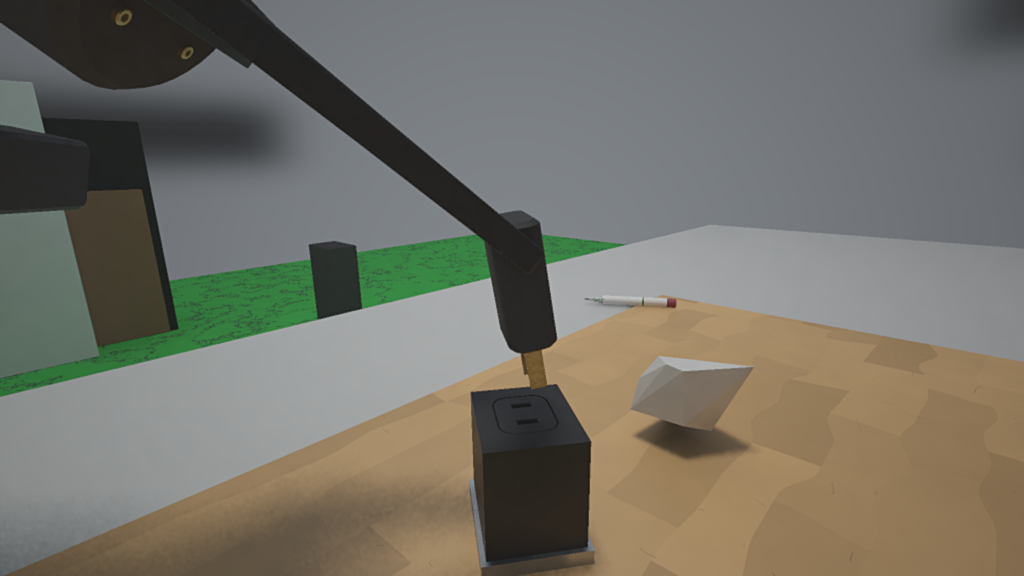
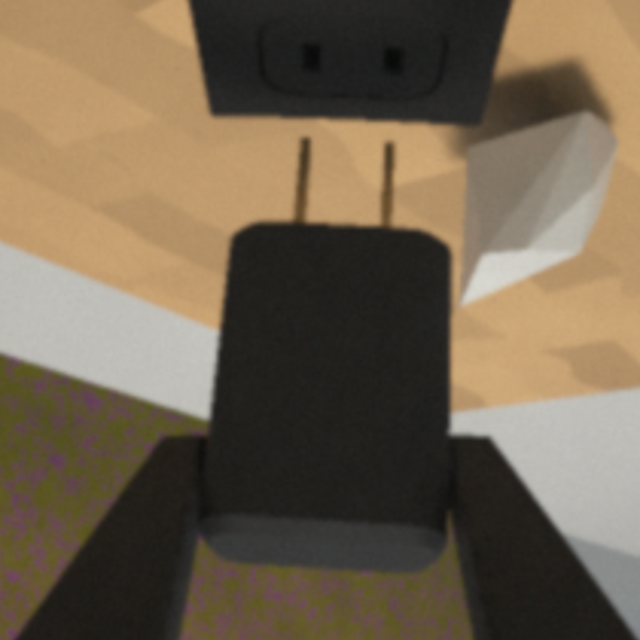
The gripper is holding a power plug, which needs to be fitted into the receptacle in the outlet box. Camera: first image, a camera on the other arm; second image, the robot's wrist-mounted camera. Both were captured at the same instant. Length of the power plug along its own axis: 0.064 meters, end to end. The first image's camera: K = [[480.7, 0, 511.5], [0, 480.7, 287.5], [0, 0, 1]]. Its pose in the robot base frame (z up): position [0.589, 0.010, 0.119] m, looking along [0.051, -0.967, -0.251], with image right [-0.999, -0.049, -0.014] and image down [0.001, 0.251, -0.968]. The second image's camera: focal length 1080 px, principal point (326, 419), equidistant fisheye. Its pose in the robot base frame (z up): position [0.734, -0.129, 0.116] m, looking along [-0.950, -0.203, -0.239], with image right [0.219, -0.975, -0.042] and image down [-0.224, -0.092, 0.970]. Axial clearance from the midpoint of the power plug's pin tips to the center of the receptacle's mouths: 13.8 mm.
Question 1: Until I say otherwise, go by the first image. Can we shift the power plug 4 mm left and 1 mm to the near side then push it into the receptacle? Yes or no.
No. Tilt the power plug's back end 9° right and 3° to the far side, pivoting on its tip. Then make that move, and guide it straight in.
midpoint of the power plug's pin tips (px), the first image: (535, 380)
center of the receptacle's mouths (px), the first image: (524, 413)
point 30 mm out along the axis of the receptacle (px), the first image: (523, 341)
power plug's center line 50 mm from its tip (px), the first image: (514, 255)
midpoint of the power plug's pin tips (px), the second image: (347, 150)
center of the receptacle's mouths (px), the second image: (351, 59)
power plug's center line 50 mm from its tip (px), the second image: (327, 455)
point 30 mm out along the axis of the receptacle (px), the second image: (344, 234)
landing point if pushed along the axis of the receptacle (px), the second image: (350, 74)
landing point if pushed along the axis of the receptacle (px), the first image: (535, 412)
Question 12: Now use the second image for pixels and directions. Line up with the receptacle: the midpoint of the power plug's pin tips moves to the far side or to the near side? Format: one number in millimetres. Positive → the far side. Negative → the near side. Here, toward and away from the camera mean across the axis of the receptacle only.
-4
